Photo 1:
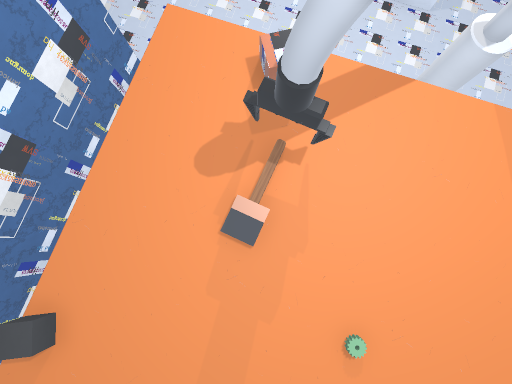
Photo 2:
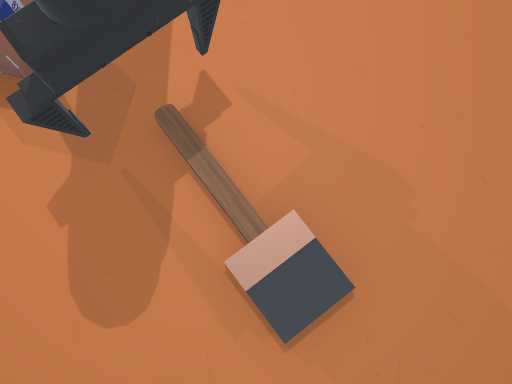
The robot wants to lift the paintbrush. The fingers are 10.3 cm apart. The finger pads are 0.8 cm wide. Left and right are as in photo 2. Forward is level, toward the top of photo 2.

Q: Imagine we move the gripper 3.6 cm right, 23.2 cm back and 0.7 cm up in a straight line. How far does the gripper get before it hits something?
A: All the way
